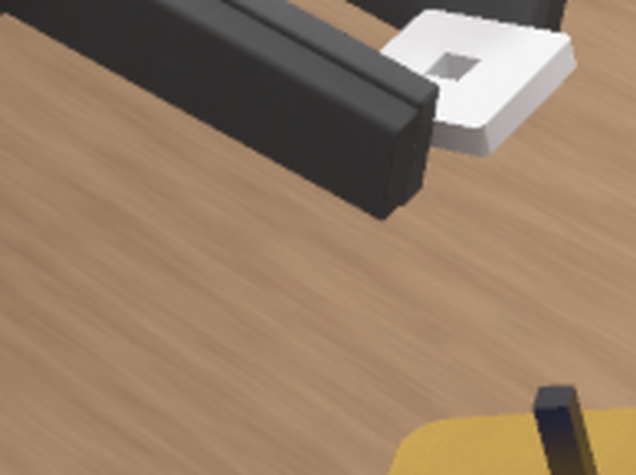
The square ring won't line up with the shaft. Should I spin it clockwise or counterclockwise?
Spin it 21° counterclockwise.
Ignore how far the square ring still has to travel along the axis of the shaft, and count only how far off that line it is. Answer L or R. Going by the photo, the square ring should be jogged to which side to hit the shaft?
R
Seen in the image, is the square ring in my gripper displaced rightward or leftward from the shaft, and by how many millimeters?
Leftward, 2 mm
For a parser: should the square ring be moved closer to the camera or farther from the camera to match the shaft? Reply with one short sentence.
It should be moved farther from the camera.
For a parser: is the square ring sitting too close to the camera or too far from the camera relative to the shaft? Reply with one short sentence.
It is too close to the camera.
